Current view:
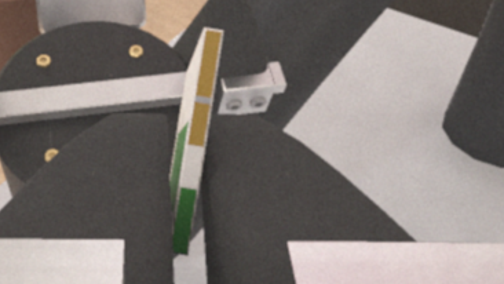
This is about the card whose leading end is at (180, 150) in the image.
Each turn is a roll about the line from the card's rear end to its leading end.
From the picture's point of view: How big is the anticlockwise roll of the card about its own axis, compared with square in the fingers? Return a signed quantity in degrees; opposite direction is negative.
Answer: -9
